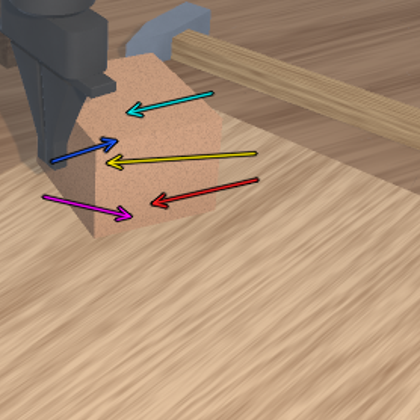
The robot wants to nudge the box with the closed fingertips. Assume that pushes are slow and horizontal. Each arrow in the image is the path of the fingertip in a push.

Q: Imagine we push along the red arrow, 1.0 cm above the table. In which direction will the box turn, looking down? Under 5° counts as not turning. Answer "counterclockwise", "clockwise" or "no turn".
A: clockwise
